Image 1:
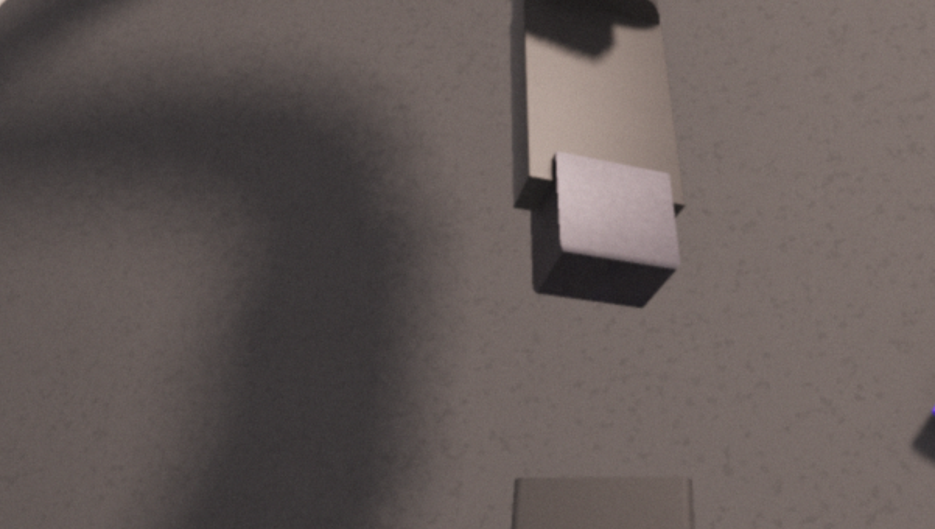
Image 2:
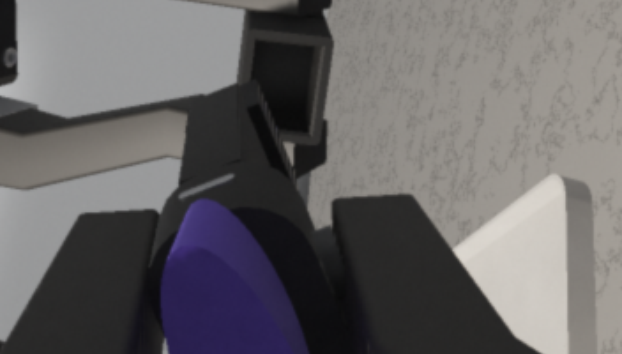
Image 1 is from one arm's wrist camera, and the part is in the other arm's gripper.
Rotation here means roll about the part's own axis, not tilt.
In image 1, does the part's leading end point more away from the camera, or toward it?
Toward
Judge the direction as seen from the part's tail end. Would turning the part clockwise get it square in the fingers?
Yes
